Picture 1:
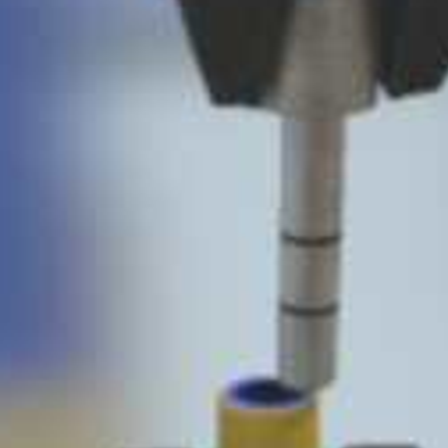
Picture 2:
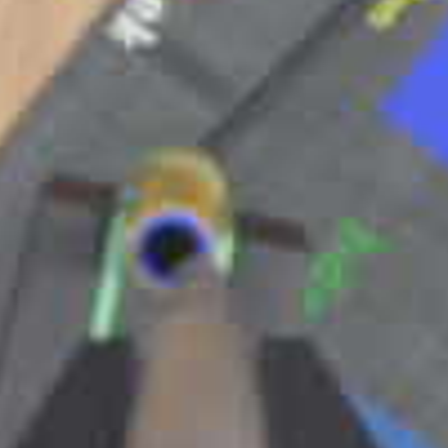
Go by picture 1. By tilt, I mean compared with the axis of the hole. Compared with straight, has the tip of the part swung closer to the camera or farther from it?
farther

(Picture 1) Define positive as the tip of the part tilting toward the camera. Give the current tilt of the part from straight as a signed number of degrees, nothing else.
-4.0

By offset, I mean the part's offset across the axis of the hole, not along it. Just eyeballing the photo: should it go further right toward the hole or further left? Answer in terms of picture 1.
It should go further left.

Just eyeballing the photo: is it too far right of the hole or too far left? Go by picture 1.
It's too far right.

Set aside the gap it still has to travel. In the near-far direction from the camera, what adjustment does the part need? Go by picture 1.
Move it farther from the camera.

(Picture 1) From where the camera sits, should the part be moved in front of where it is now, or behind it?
behind

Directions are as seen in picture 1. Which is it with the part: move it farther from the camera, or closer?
Move it farther from the camera, 2 mm.
